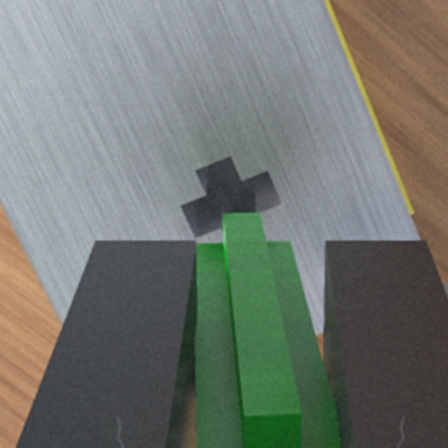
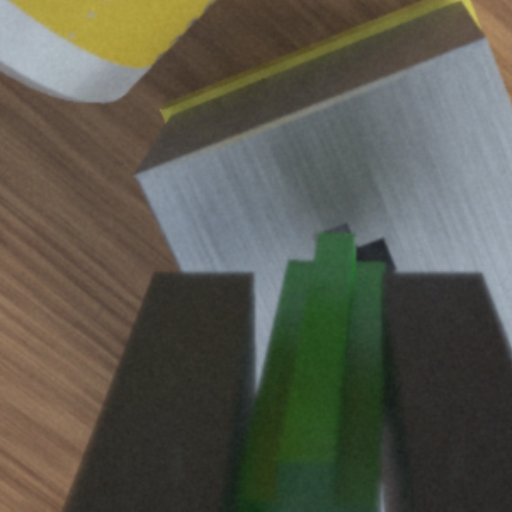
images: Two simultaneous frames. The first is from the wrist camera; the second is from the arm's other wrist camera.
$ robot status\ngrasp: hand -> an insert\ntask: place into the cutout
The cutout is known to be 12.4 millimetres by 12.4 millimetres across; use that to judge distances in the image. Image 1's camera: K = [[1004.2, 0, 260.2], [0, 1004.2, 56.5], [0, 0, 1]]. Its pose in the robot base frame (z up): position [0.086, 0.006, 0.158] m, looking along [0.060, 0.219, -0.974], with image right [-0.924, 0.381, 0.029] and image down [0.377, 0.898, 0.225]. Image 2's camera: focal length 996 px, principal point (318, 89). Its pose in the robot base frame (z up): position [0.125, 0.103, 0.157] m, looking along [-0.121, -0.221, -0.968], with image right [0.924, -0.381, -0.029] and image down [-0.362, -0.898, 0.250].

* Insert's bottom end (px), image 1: (242, 259)
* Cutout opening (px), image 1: (231, 204)
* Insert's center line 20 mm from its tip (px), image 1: (252, 337)
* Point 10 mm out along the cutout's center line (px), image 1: (231, 235)
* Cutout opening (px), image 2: (346, 269)
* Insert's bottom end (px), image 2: (336, 277)
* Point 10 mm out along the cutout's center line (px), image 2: (346, 304)
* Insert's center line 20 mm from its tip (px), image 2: (325, 365)
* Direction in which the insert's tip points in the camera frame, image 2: [0.07, -0.27, 0.96]
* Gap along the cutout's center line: 9.6 mm
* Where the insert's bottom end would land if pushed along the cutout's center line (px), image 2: (337, 246)
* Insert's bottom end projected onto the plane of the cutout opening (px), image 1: (241, 228)

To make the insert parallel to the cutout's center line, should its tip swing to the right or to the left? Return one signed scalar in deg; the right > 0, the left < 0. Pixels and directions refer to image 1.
+3

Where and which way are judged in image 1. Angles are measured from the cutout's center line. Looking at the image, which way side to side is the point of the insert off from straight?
Left

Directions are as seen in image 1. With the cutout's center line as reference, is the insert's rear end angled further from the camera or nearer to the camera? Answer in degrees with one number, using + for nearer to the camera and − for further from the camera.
+1

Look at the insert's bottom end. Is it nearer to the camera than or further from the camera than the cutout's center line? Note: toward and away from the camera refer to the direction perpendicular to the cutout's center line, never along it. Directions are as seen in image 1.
Further

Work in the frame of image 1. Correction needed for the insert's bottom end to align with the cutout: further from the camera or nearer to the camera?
Nearer

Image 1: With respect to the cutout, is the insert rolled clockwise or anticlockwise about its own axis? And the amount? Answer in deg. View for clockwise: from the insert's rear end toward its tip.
22° clockwise

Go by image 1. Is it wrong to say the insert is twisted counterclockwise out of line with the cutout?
Yes
